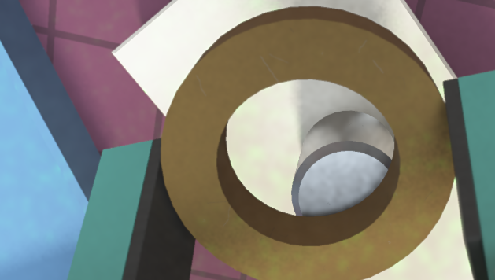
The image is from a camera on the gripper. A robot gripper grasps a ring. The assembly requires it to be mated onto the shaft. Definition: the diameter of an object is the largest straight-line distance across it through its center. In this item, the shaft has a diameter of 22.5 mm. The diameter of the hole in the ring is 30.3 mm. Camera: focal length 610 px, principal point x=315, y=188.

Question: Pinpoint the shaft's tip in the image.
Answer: x=348, y=198
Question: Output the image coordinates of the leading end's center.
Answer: x=310, y=143
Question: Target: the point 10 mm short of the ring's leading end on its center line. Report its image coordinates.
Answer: x=308, y=167
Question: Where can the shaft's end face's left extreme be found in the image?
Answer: x=298, y=193
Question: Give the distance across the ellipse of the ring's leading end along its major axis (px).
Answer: 270
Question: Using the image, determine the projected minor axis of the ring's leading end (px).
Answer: 249
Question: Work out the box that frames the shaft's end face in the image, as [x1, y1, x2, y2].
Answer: [298, 151, 397, 243]
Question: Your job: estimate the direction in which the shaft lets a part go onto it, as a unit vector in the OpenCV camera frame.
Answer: [0.05, -0.35, 0.94]
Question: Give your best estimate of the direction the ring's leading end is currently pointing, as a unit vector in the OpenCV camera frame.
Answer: [0.03, -0.46, 0.89]
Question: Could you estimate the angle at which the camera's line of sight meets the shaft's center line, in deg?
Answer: 21.2
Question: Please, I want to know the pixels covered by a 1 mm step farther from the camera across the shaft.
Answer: 4.8
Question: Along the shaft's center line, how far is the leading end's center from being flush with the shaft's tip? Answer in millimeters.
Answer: 5 mm
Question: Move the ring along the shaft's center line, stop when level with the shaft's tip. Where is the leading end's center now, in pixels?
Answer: x=311, y=136
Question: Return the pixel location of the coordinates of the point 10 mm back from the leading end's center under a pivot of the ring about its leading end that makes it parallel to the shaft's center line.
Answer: x=306, y=160
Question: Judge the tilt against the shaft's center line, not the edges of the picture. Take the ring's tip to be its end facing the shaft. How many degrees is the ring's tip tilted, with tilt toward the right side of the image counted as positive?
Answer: -2.1°
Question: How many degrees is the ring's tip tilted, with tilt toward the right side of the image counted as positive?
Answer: -2.1°
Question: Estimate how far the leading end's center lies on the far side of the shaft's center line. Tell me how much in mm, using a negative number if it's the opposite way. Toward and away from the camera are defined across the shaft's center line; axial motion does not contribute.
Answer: -12
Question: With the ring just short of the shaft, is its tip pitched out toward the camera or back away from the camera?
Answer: Out toward the camera
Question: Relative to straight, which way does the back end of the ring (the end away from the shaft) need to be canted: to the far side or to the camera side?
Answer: Camera side
